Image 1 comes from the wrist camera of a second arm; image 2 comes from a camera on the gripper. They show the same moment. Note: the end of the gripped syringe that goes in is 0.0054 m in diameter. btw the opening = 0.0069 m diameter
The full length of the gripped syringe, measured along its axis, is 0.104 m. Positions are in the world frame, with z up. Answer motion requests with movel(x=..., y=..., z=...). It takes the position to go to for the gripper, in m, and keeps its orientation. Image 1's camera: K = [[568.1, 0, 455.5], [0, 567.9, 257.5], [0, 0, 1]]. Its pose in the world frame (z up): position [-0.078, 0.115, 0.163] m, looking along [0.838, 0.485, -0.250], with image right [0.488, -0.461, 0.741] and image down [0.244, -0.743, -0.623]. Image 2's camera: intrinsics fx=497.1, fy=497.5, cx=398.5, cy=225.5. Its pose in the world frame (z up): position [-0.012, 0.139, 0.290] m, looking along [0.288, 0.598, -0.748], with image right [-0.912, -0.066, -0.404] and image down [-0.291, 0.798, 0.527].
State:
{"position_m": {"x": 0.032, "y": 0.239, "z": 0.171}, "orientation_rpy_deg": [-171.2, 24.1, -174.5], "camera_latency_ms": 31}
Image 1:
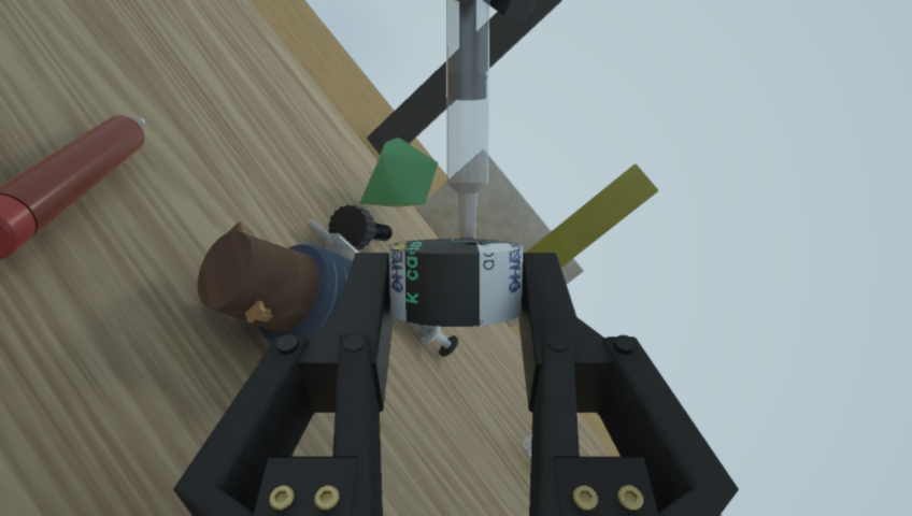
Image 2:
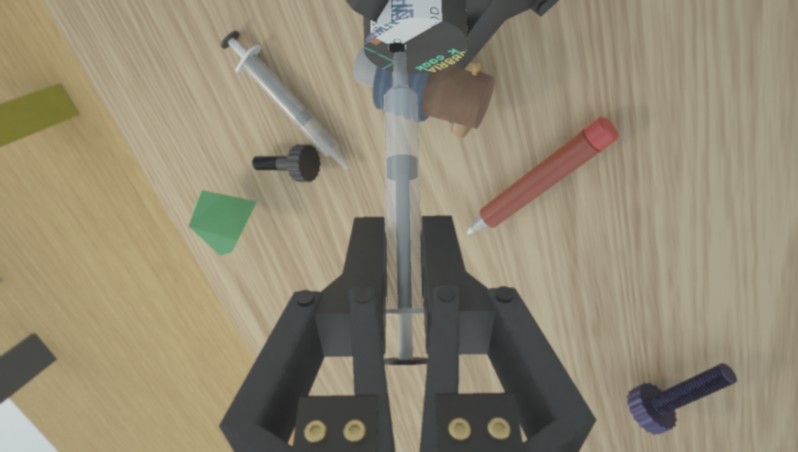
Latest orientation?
[-171.2, 24.1, -174.5]
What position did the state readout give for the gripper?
{"x": 0.032, "y": 0.239, "z": 0.171}
